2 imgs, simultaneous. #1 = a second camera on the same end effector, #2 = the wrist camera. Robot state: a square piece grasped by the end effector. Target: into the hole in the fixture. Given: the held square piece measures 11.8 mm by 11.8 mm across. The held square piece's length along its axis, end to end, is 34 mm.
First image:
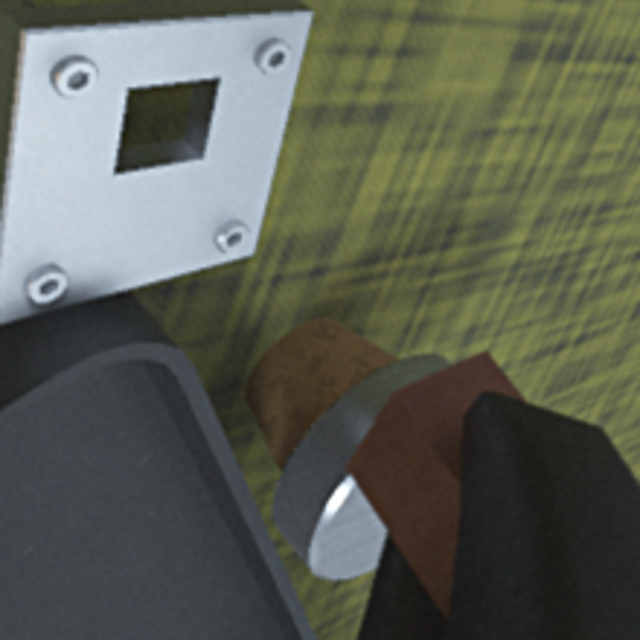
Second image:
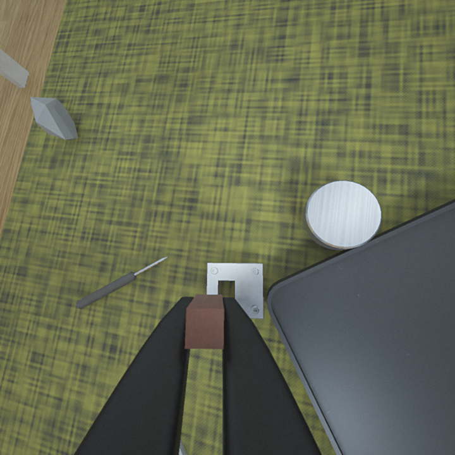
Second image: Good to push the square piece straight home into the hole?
Not yet. Swing the square piece's back end 12 deg left, pivoting on its leading end. Shift the square piece 3 mm up in the image. Then push it straight in.
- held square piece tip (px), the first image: (416, 407)
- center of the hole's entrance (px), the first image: (167, 125)
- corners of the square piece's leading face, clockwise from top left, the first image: (392, 391), (486, 349), (437, 421), (344, 467)
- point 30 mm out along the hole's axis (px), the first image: (314, 270)
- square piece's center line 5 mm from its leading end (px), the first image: (447, 450)
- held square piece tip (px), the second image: (208, 307)
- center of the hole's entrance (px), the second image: (226, 289)
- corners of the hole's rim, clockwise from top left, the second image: (217, 280), (235, 280), (235, 298), (217, 298)
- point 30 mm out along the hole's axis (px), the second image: (217, 294)
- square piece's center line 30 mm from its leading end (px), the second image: (205, 325)
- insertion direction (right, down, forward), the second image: [0.18, 0.16, 0.97]
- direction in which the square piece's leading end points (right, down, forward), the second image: [-0.02, 0.16, 0.99]
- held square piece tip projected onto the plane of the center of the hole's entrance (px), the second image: (226, 294)
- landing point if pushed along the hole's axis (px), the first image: (143, 129)
